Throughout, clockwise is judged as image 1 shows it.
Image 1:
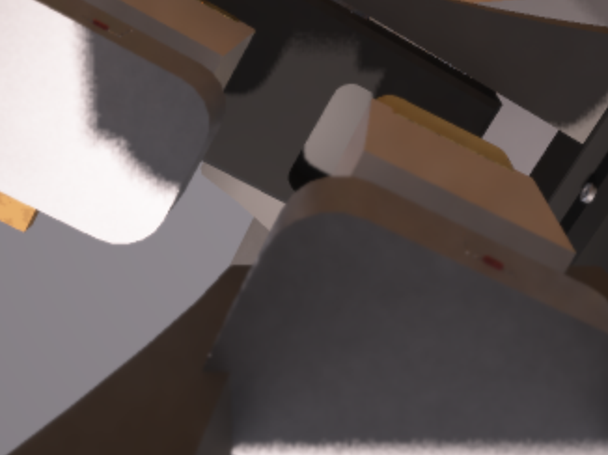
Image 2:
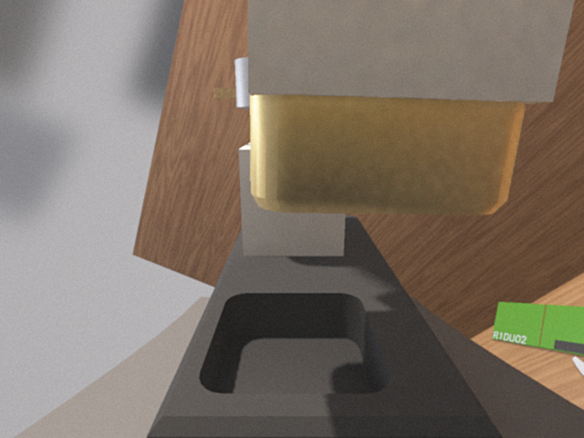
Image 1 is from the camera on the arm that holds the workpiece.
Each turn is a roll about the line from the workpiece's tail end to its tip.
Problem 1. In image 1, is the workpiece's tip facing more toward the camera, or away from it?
away
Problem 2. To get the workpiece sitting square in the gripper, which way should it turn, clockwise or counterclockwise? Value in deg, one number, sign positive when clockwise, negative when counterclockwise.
-26
